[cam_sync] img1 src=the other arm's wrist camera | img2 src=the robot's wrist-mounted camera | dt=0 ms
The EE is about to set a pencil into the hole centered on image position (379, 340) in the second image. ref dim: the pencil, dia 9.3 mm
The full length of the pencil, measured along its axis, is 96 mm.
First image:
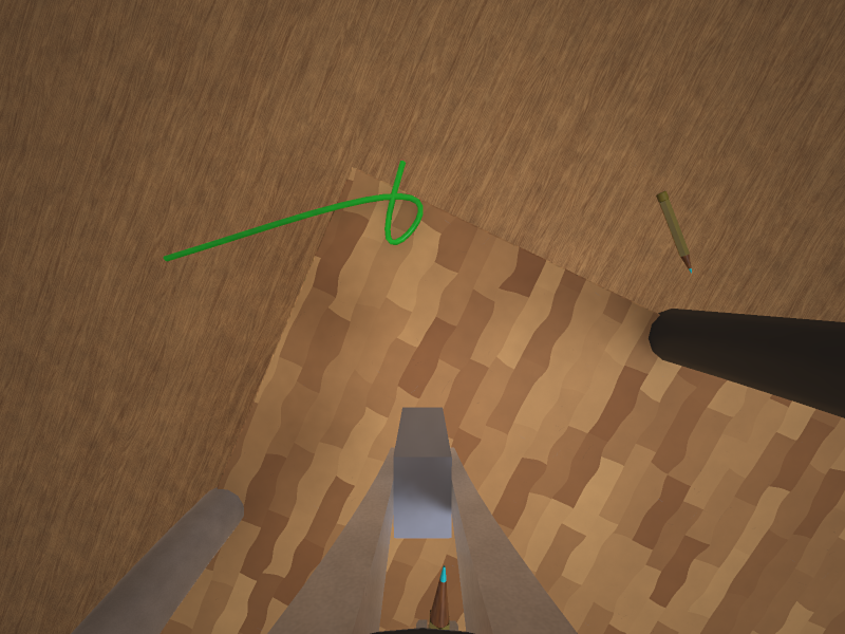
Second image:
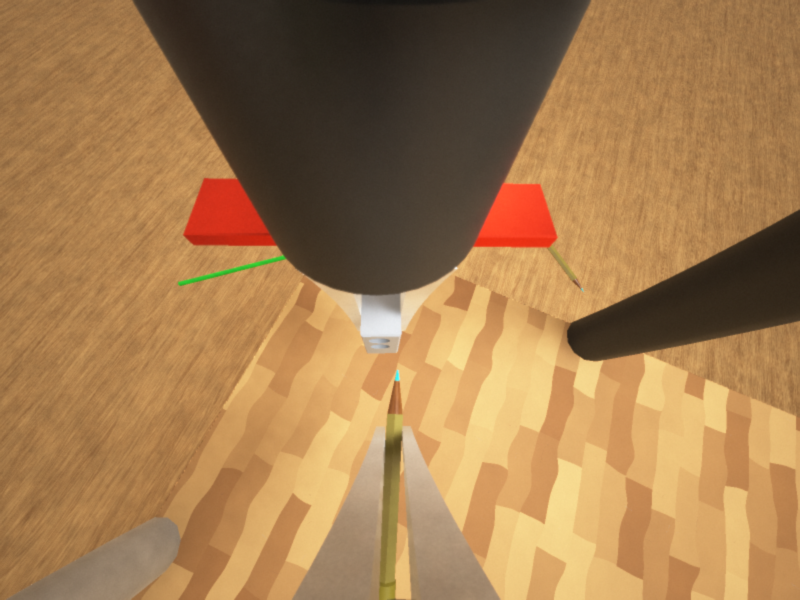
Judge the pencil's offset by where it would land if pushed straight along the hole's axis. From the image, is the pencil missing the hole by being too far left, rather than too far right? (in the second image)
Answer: No
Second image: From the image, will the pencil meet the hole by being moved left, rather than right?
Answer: Yes
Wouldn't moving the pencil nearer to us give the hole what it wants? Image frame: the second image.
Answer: No
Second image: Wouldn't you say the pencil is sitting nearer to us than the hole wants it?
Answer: Yes
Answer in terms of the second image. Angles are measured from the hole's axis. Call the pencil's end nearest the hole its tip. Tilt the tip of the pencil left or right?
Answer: Left
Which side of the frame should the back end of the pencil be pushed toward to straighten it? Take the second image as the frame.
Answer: Right
